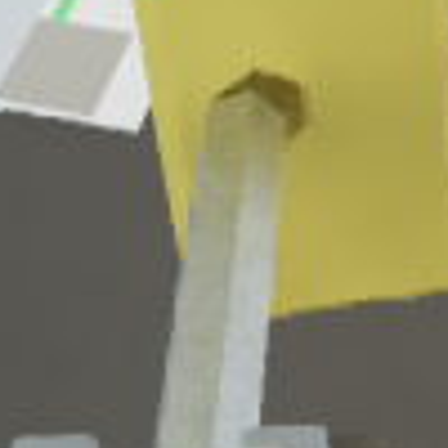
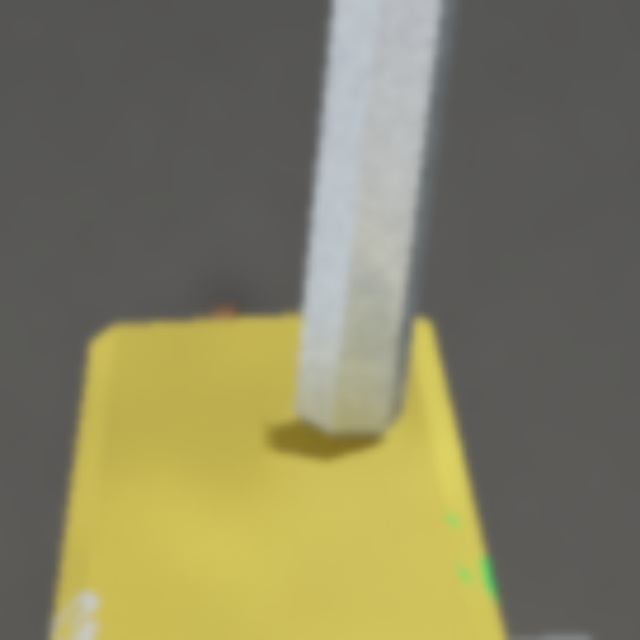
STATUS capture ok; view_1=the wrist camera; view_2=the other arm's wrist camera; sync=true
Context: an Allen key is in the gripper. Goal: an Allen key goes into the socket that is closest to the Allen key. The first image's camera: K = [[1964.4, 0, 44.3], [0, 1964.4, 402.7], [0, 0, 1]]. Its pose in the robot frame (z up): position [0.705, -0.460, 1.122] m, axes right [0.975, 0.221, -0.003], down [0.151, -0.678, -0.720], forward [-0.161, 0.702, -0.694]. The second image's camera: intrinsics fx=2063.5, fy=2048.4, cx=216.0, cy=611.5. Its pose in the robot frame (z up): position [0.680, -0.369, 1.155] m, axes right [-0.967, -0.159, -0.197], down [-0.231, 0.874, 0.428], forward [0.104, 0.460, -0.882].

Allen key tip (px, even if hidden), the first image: (243, 124)
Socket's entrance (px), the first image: (262, 115)
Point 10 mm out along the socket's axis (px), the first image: (269, 174)
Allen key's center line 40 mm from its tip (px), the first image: (208, 417)
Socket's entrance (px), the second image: (324, 430)
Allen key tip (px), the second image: (348, 418)
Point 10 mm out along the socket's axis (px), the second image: (319, 302)
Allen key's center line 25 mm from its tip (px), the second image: (387, 76)
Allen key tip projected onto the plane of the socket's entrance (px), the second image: (348, 429)
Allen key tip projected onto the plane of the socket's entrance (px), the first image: (242, 119)
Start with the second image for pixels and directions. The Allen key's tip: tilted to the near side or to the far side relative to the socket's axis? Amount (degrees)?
Near side, 1.8°
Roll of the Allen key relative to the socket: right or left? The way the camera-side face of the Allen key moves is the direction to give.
Left
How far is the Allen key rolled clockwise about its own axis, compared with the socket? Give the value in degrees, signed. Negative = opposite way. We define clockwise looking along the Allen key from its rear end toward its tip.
21.6
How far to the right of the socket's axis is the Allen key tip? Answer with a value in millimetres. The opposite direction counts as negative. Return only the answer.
2
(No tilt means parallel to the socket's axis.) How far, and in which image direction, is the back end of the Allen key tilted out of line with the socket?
7.3° to the right
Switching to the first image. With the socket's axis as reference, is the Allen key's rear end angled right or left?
Left
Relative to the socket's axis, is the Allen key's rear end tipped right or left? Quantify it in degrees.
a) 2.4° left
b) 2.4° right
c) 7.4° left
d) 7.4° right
c
